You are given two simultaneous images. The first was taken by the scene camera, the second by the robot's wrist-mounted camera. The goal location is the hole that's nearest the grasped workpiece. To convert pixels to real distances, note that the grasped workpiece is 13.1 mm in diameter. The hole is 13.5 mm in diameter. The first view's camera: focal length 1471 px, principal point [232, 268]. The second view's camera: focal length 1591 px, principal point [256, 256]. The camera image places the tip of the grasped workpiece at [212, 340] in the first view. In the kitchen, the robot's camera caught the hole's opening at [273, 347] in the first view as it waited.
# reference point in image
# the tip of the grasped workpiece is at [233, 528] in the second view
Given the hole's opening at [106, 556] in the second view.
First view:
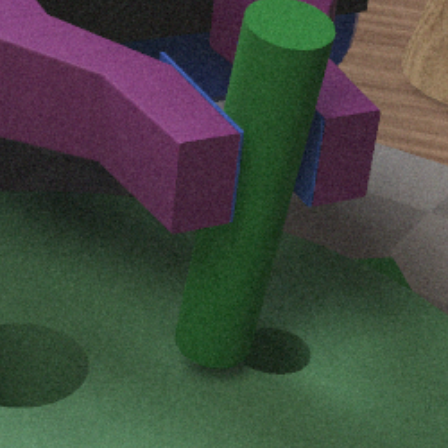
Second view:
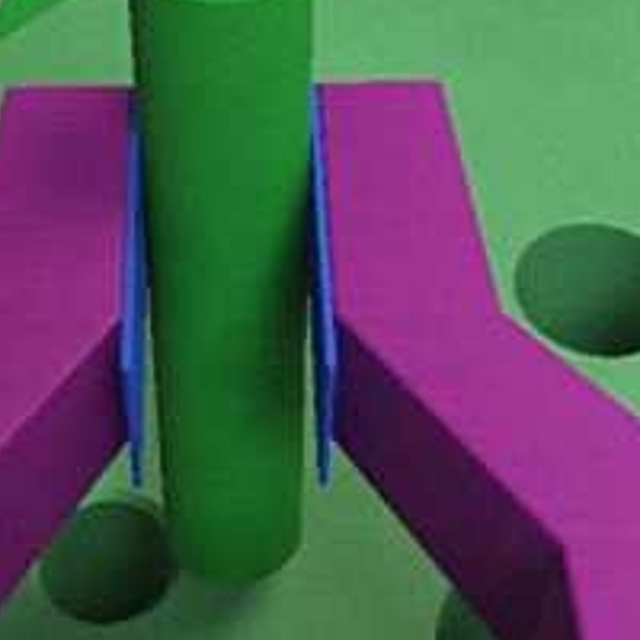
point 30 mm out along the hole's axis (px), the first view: [295, 201]
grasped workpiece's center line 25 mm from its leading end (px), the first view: [239, 229]
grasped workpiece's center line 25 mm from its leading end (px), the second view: [229, 345]
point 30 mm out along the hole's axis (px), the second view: [81, 383]
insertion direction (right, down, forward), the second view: [0.00, 0.63, 0.78]
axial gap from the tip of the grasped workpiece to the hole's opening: 4.8 mm
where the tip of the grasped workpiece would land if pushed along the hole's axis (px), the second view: [233, 553]
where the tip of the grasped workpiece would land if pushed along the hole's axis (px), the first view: [210, 362]
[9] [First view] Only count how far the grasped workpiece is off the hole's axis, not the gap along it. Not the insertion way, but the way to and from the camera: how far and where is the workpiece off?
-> 6.9 mm too close to the camera
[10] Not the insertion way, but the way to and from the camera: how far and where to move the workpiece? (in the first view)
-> 6.9 mm farther from the camera
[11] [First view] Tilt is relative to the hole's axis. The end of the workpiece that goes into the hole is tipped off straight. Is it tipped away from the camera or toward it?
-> away
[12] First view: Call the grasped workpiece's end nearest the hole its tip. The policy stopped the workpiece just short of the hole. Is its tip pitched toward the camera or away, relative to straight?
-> Its tip is pitched away from the camera.
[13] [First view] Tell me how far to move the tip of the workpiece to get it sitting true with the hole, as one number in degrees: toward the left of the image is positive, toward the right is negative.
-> -5°
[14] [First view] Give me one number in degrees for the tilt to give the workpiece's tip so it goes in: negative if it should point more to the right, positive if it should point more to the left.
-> -5°
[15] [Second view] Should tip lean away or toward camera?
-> away
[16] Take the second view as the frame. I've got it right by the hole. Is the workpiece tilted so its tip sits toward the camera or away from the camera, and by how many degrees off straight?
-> Tip toward the camera, 9°
